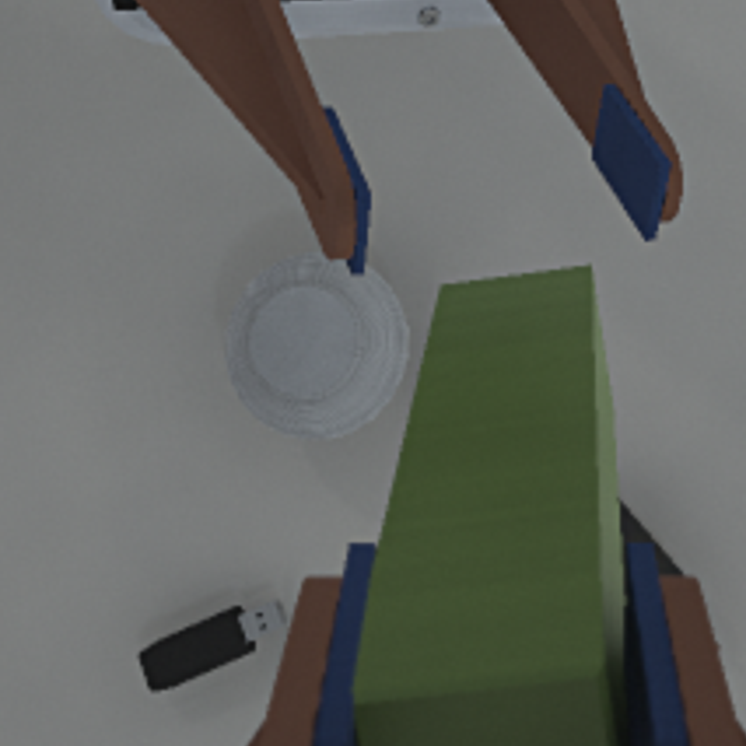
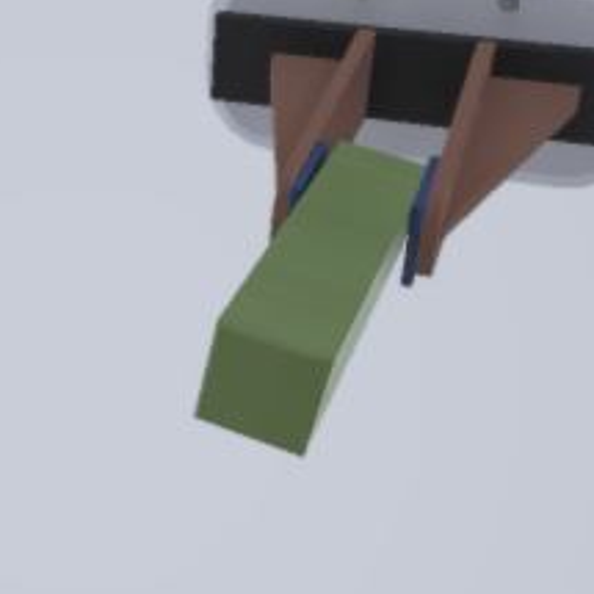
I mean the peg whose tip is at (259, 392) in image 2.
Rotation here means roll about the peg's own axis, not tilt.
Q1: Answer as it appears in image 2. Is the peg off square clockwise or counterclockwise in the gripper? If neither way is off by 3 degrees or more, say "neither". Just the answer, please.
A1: clockwise
